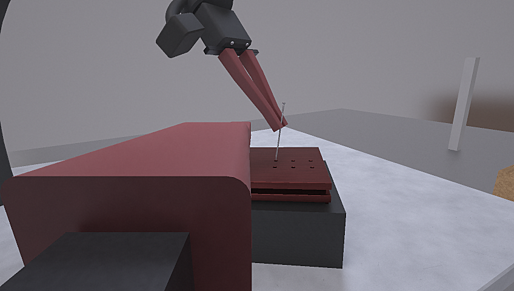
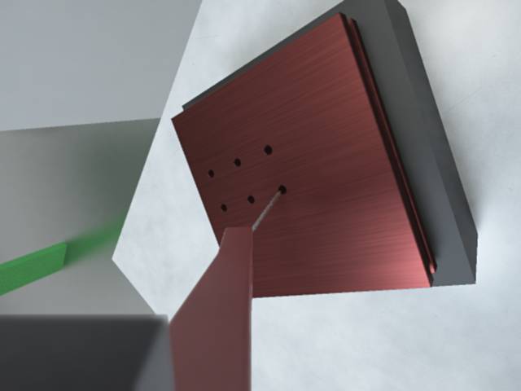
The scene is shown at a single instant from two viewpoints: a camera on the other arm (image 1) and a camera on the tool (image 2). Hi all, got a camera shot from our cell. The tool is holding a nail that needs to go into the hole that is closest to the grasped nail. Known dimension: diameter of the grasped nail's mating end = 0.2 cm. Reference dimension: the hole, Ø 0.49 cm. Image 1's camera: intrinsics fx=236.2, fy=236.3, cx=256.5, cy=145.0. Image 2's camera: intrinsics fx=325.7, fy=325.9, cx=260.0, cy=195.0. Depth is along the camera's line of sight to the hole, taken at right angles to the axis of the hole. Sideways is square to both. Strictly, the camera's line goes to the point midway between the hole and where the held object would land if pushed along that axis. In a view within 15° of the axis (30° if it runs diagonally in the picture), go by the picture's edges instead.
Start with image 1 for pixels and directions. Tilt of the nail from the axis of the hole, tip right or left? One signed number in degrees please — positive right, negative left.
-9
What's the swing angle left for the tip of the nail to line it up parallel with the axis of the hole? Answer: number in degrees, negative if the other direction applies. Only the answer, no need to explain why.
-9
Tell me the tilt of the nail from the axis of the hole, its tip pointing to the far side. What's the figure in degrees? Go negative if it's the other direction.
-22
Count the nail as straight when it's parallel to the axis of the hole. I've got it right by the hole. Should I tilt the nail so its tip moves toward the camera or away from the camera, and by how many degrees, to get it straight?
Tip away from the camera, 22°
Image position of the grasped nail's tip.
[275, 159]
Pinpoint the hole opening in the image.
[275, 160]
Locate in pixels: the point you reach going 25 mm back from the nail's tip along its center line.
[278, 141]
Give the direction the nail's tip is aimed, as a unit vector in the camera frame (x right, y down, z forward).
[-0.15, 0.99, -0.07]
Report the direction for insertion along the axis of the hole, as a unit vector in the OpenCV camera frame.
[0.05, 0.96, 0.29]
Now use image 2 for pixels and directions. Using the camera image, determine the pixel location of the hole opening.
[282, 190]
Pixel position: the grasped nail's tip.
[280, 190]
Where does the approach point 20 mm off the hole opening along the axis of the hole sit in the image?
[261, 200]
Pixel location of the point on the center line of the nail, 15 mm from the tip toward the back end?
[267, 209]
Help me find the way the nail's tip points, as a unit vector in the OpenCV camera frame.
[0.48, -0.62, 0.62]
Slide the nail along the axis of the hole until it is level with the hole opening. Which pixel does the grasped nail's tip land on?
[281, 190]
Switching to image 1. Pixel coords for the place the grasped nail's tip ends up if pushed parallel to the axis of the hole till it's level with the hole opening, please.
[275, 160]
